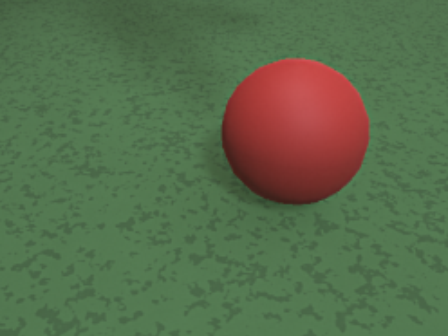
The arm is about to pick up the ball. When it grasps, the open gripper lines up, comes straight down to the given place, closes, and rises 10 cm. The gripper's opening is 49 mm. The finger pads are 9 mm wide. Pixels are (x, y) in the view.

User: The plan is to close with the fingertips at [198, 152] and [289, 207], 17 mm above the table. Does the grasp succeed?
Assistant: No.
